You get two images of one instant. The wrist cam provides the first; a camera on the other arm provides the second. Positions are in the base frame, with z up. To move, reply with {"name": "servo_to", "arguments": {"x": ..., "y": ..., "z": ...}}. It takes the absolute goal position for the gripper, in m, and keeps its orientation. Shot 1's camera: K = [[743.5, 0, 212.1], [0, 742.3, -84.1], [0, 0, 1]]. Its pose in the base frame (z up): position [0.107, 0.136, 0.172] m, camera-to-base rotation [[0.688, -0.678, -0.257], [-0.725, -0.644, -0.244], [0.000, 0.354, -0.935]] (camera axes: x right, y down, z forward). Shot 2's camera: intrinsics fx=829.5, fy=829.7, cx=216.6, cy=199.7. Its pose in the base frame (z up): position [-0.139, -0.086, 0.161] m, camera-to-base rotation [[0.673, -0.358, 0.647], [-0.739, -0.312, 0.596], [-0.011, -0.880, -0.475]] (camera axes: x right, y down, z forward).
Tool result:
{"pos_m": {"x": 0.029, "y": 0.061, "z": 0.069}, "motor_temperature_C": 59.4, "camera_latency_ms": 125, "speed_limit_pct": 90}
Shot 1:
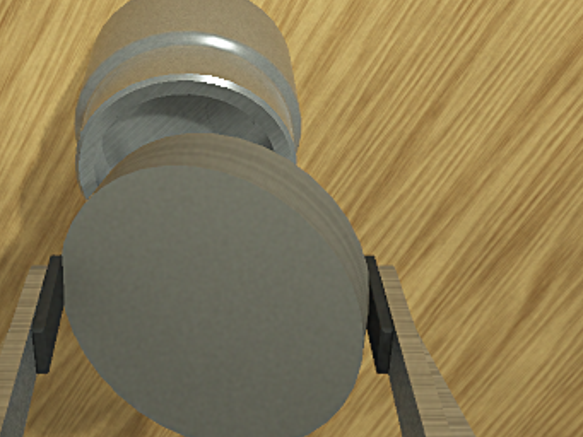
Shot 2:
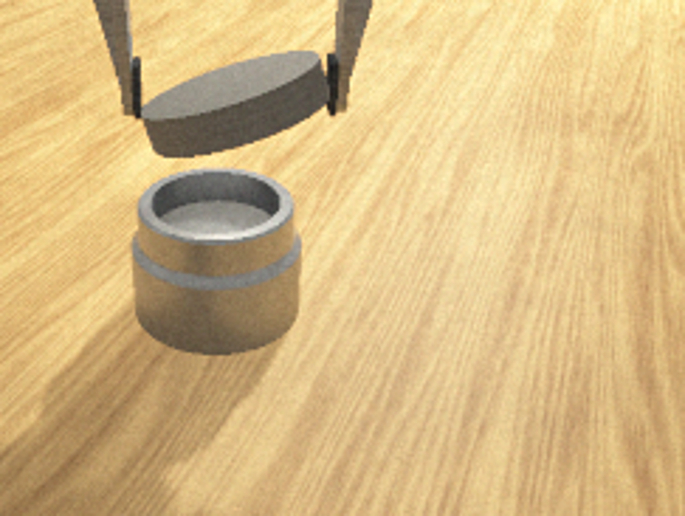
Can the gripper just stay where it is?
{"name": "servo_to", "arguments": {"x": 0.029, "y": 0.061, "z": 0.069}}
